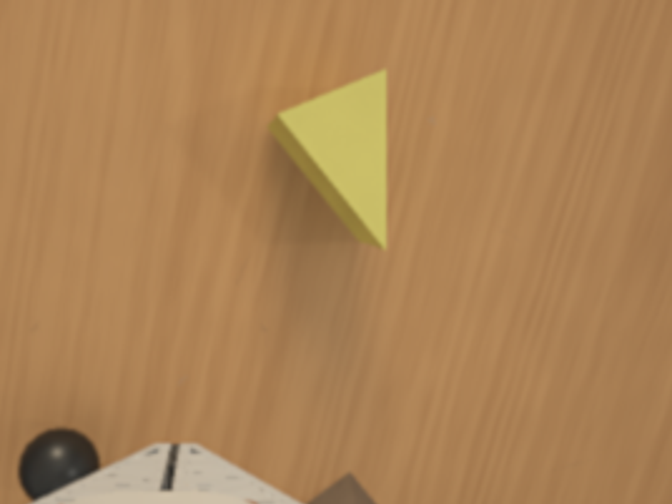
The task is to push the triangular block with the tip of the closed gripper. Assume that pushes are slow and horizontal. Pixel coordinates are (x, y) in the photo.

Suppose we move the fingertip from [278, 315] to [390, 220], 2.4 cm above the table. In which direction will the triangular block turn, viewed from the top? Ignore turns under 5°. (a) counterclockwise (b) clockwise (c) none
a
